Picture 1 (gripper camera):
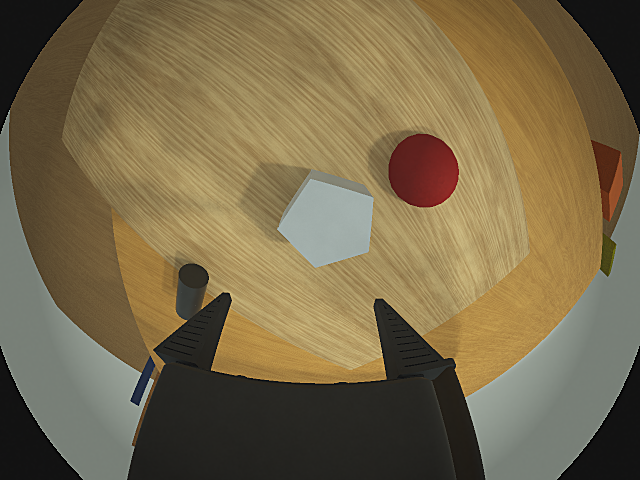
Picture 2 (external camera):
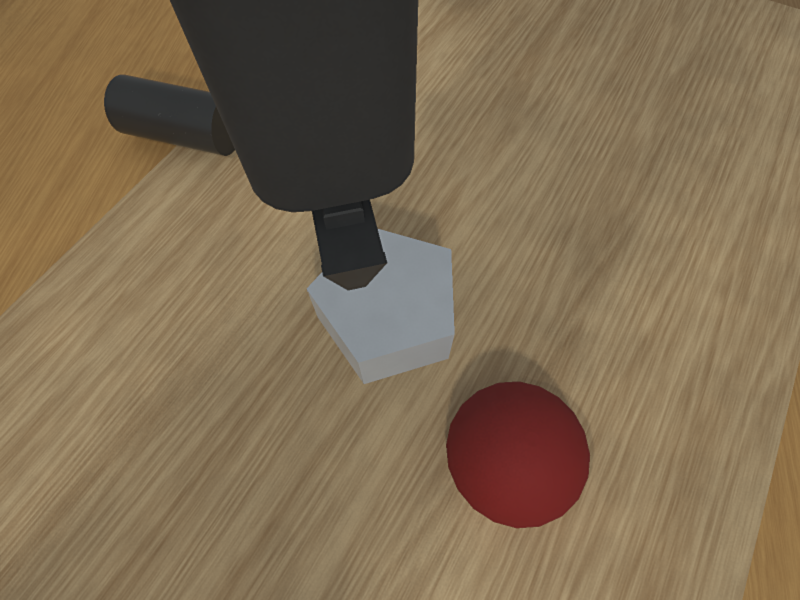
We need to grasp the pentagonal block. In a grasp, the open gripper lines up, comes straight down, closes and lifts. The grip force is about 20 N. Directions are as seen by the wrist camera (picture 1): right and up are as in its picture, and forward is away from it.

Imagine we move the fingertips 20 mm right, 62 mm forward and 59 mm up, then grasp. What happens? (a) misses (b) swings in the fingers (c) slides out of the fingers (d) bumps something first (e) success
e

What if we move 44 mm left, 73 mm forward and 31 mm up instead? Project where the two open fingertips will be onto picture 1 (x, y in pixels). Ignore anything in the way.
[219, 241] and [305, 244]
